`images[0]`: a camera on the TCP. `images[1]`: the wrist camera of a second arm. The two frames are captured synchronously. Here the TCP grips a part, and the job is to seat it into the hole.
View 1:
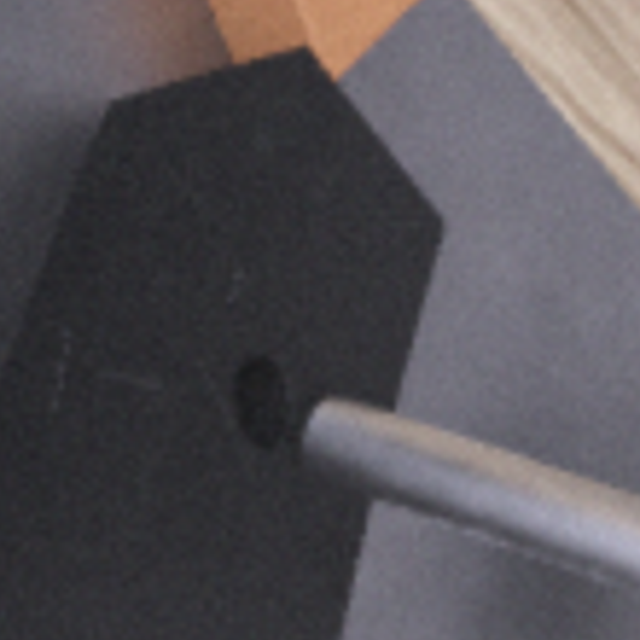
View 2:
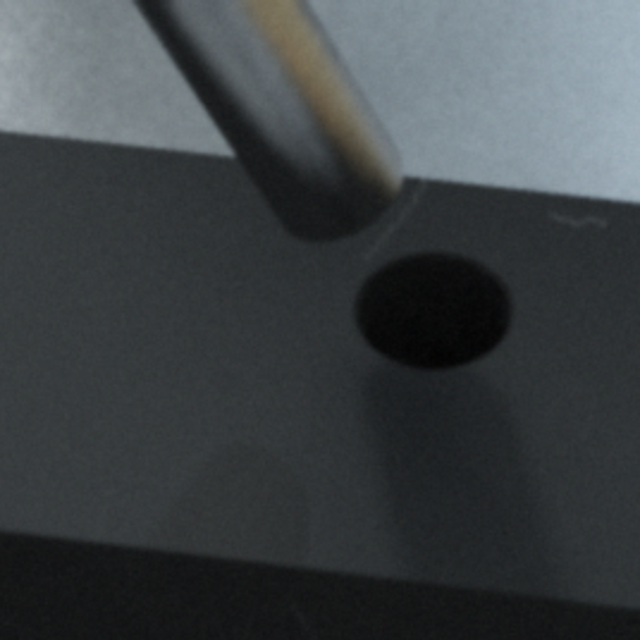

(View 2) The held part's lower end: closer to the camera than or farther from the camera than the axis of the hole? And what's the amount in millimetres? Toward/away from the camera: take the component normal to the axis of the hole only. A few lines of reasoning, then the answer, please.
View 2: leading end at x=344, y=195, hole at x=434, y=310
View 1: leading end at x=324, y=435, hole at x=264, y=400
Let g be the gap along the axis, d the offset away from view 2's camera, and s the offset to the right in view 2
s ≈ -4.2 mm
In view 2 it looks 5.5 mm out along the axis: 0.7 g + 0.72 d + 0.01 s = 5.5
In view 1 it looks 4.5 mm out along the axis: 0.79 g - 0.55 d + 0.27 s = 4.5
Solving: g = 7.4 mm, d = 0.5 mm
=> farther, 0.5 mm
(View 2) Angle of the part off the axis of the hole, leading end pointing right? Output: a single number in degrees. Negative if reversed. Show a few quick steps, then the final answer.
Leading end at x=344, y=195
10 mm back along its center line: x=256, y=56
If it were straight, that would be at x=336, y=32
The difference has a component of 80.6 px left
At about 21.97 px/mm, that's 80.6 / 21.97 = 3.7 mm
Its rear end leans asin(3.7 / 10) = 22° that way, so its leading end points right
=> +22
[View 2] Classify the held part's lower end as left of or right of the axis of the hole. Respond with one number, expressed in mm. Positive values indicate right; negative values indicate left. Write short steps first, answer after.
Leading end at x=344, y=195, hole at x=434, y=310
Gap along the axis ≈ 7.4 mm
Pushed straight in, it lands at x=350, y=304
Its miss has a component of 83.3 px left
Scale that way ≈ 19.8 px/mm
Offset = 83.3 / 19.8 = 4.2 mm
=> -4.2
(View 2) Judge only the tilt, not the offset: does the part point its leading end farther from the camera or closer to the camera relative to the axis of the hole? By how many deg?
farther, 4°
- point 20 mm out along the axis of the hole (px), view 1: x=463, y=367
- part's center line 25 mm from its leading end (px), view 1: x=572, y=522
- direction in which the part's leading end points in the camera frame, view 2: [0.36, 0.45, 0.82]
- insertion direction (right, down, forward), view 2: [-0.01, 0.55, 0.83]
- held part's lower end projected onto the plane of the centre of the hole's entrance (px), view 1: x=253, y=447
